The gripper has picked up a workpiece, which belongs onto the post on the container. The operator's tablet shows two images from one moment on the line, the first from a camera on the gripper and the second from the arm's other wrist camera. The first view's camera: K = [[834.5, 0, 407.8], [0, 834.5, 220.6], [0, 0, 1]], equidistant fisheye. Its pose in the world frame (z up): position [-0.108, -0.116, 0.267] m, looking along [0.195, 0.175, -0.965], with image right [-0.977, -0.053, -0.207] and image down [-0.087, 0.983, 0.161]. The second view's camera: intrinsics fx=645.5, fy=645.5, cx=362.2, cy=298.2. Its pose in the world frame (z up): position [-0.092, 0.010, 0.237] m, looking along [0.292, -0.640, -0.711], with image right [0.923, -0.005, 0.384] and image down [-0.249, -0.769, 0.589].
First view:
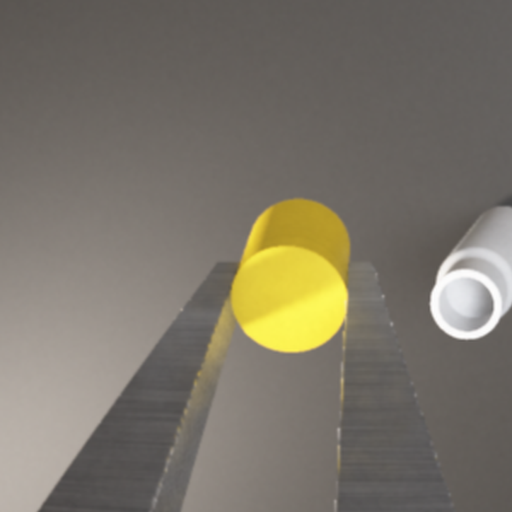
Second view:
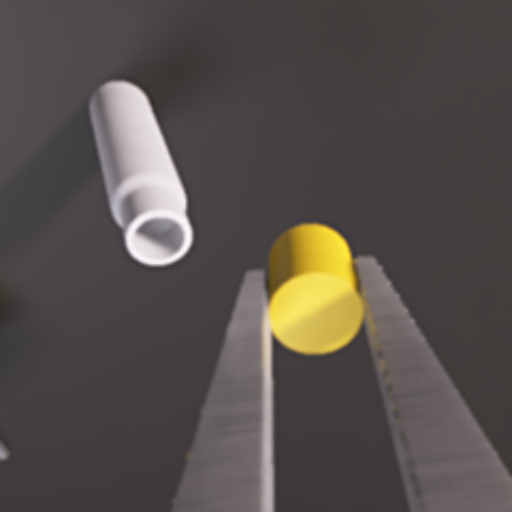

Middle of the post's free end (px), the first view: (466, 304)
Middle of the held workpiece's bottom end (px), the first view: (299, 246)
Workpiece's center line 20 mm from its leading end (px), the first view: (291, 288)
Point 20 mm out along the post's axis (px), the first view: (450, 334)
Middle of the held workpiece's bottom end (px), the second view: (309, 261)
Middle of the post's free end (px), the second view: (159, 238)
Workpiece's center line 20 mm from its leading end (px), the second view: (314, 303)
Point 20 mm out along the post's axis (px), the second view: (175, 290)
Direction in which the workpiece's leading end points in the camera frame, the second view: [-0.13, -0.50, 0.86]
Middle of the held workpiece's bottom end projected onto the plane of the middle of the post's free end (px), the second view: (299, 244)
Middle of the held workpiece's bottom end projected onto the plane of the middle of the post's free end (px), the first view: (312, 238)
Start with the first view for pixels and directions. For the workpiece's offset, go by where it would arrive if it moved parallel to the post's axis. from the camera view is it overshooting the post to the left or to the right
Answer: to the left
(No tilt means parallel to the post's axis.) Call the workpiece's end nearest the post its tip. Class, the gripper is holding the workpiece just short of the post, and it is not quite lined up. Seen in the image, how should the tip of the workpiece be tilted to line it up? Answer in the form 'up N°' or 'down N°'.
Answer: down 10°
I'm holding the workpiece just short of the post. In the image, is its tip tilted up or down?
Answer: Up
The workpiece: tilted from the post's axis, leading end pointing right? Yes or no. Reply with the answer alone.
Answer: No
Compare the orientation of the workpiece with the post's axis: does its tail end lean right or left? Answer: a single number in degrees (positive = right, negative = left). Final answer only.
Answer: 14
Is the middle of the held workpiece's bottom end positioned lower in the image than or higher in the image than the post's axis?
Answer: Higher
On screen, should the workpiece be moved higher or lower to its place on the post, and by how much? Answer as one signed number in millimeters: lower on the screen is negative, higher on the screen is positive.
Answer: -12.1 mm
